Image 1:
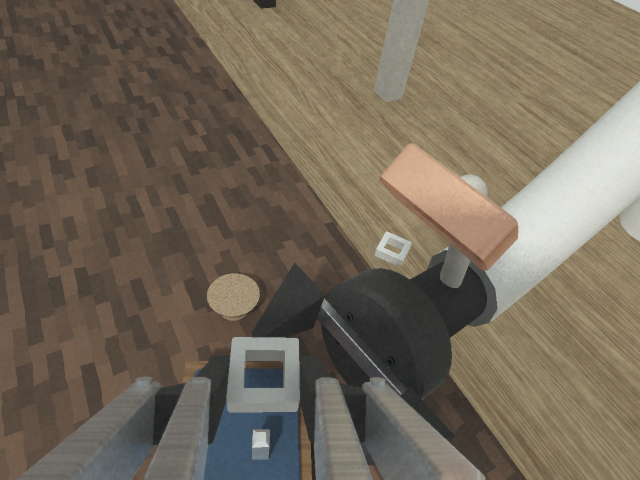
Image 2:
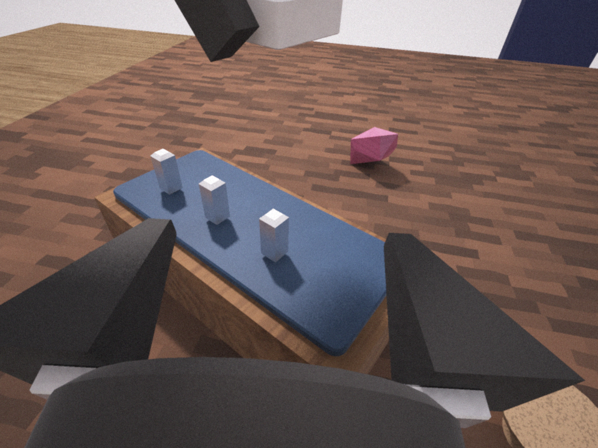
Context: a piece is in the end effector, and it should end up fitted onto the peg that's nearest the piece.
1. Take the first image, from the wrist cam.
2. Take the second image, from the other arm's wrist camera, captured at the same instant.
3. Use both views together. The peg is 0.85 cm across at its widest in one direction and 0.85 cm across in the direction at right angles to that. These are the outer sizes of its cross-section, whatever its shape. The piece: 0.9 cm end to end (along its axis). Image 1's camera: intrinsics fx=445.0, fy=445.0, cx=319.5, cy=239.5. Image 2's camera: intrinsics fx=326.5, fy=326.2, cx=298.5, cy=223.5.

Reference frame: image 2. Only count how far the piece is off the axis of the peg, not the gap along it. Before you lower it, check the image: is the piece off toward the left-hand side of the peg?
No
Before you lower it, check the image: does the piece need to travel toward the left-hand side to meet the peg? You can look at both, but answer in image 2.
Yes
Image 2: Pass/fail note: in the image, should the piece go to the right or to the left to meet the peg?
To the left
